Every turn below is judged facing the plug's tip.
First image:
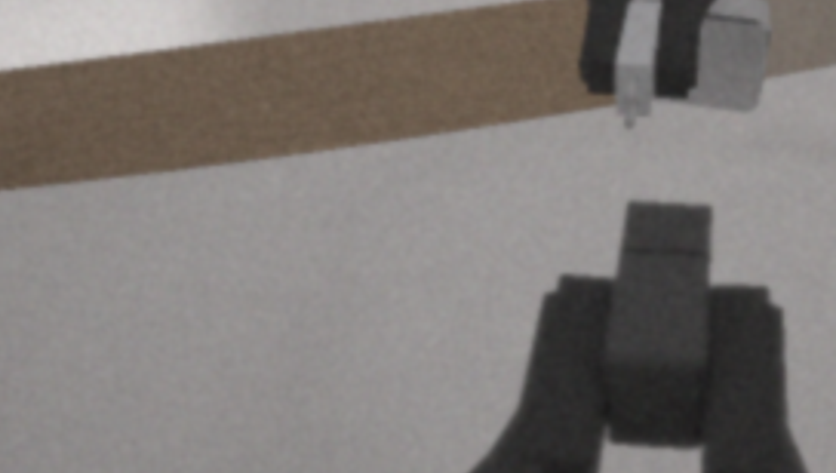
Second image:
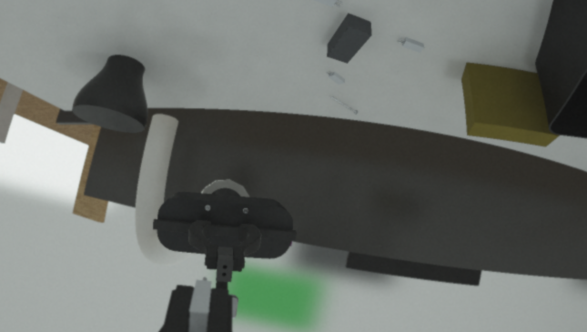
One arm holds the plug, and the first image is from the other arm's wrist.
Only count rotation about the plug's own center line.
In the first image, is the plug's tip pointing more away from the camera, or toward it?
Toward
